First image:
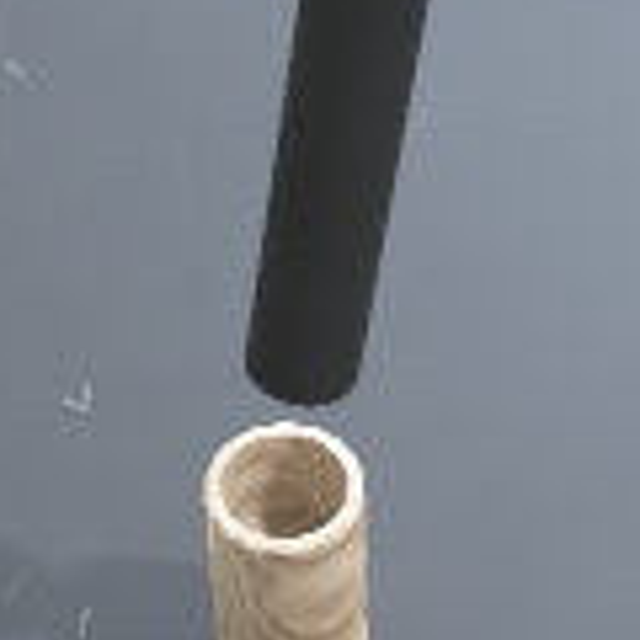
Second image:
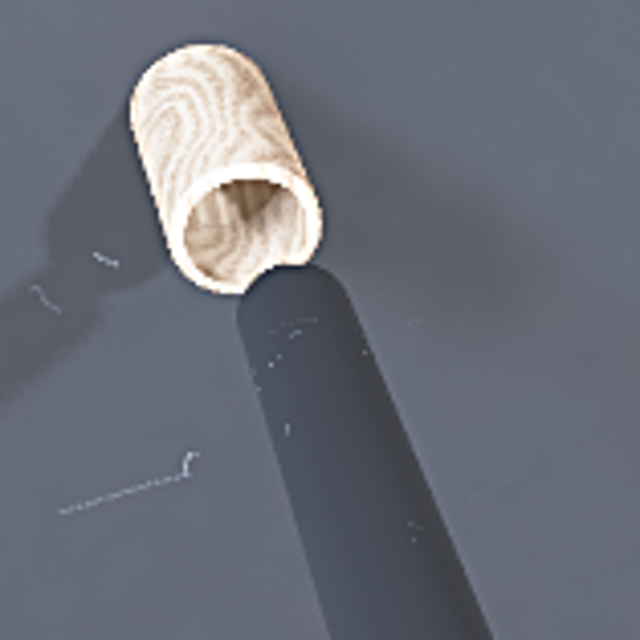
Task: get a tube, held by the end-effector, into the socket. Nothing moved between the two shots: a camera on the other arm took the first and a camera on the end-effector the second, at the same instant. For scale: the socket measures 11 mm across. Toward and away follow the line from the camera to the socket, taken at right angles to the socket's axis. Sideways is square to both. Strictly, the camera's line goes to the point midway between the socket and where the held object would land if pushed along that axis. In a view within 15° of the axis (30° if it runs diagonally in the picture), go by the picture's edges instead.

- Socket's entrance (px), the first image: (284, 485)
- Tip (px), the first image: (302, 365)
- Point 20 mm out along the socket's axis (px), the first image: (276, 336)
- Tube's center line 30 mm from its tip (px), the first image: (351, 72)
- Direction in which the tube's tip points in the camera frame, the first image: [-0.17, 0.61, 0.78]
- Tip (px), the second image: (294, 315)
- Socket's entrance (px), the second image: (245, 231)
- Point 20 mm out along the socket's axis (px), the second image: (292, 359)
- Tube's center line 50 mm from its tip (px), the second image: (402, 618)
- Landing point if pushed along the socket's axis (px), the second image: (255, 213)
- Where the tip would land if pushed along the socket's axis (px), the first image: (307, 486)

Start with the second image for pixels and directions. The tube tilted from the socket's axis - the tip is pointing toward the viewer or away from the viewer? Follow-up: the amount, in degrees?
Away, 12°

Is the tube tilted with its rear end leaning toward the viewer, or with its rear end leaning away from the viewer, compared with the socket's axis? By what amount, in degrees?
Toward, 12°

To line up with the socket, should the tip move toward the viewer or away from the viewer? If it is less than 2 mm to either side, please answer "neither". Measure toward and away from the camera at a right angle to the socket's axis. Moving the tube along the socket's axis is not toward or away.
neither

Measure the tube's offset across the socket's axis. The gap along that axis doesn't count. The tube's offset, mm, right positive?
1 mm
